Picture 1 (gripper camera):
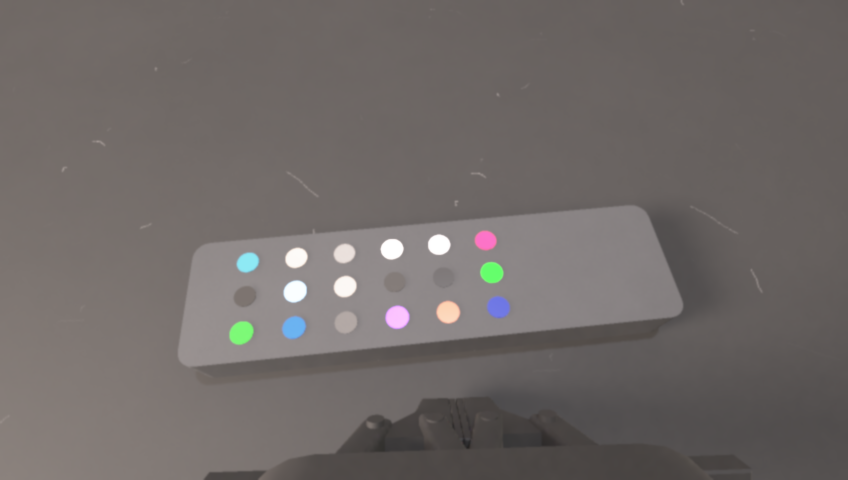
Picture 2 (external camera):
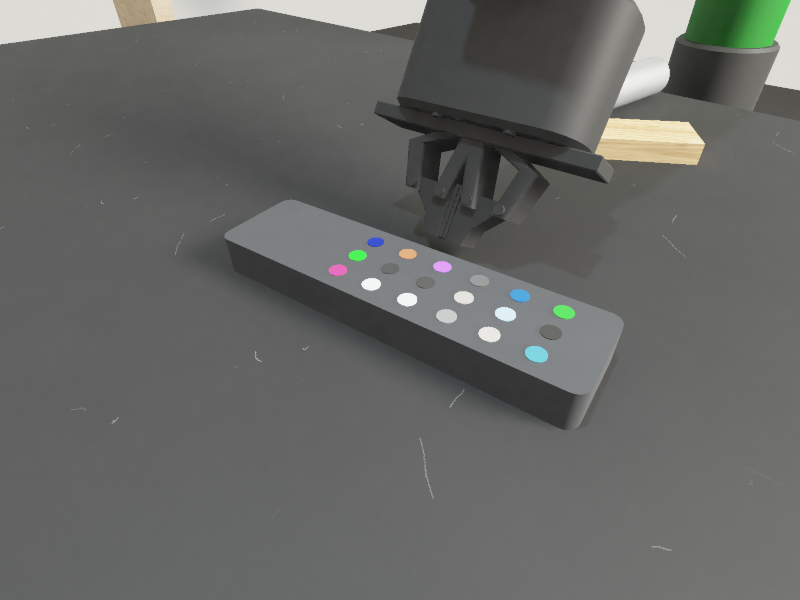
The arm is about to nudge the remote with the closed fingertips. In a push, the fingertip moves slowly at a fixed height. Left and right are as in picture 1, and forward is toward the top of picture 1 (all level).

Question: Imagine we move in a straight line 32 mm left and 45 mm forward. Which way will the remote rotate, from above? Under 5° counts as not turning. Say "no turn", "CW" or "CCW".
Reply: CW

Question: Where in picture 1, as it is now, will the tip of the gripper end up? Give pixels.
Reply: [358, 280]

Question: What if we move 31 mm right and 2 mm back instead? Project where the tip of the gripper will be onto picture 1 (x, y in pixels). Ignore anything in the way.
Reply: [558, 426]
